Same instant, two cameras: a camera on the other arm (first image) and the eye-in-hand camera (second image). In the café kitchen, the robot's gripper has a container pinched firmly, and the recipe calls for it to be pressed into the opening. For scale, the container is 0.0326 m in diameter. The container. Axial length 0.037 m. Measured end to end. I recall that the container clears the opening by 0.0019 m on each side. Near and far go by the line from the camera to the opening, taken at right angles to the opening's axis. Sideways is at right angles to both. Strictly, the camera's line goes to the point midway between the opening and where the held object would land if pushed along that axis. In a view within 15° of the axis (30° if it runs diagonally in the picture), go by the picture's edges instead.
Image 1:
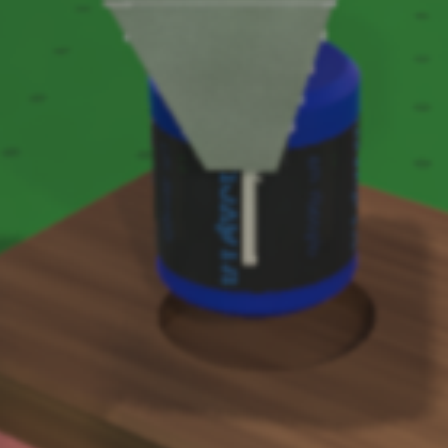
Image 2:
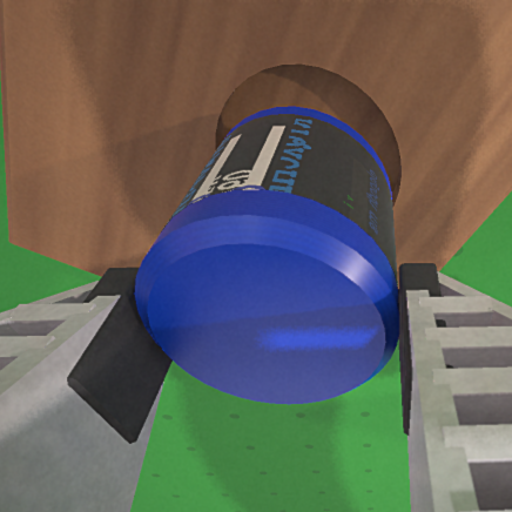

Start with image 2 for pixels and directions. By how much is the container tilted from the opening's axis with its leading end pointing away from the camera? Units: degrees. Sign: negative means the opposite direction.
0
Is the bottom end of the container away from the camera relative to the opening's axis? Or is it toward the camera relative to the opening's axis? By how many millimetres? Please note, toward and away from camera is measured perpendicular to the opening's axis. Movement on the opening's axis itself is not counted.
Away, 1.7 mm
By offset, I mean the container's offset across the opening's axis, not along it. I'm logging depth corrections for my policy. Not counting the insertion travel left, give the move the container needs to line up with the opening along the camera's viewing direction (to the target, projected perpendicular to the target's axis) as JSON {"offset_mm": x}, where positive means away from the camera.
{"offset_mm": -1.7}
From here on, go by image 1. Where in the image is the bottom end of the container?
(256, 272)
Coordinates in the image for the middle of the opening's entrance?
(267, 312)
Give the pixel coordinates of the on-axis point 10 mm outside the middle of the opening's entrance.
(266, 260)
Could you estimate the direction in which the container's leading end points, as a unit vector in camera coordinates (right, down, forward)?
[0.03, 0.84, 0.55]
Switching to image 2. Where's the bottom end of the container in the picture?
(306, 198)
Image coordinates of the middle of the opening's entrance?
(311, 172)
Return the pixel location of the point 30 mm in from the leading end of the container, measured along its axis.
(282, 302)
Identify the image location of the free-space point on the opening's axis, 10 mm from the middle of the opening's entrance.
(305, 196)
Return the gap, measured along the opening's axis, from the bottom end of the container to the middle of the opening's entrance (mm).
7.4 mm
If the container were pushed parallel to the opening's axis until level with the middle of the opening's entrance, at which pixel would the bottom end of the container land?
(311, 180)
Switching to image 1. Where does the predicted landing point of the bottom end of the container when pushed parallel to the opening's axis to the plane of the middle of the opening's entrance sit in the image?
(257, 311)
